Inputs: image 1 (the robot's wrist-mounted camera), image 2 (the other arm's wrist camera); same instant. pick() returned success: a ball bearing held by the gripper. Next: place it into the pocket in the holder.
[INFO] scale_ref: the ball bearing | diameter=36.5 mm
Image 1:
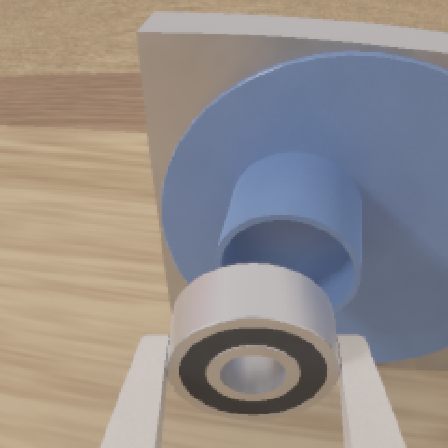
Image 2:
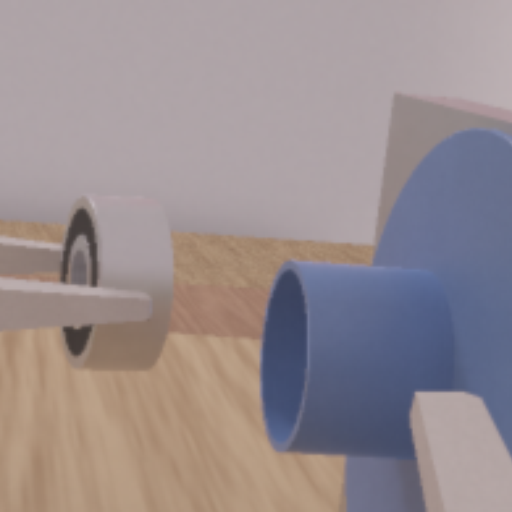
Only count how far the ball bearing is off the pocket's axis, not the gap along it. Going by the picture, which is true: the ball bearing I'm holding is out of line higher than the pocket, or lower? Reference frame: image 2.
higher
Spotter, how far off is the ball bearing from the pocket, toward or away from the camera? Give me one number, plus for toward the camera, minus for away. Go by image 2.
-2.1 mm
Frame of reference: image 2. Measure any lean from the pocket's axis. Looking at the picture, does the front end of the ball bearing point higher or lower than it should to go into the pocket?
higher
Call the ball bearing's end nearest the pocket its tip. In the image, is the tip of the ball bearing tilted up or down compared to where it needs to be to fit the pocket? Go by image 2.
up
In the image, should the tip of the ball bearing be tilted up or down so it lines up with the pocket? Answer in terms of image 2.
down
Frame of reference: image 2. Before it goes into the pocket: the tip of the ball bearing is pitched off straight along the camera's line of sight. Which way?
Away from the lens
